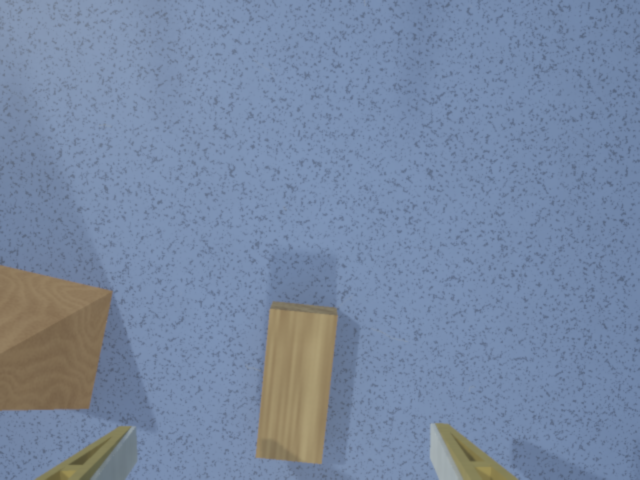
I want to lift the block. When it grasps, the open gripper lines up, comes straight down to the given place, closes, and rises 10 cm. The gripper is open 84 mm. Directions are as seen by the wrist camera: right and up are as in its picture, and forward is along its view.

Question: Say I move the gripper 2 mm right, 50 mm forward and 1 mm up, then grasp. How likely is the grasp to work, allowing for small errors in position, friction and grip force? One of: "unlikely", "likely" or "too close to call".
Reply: too close to call
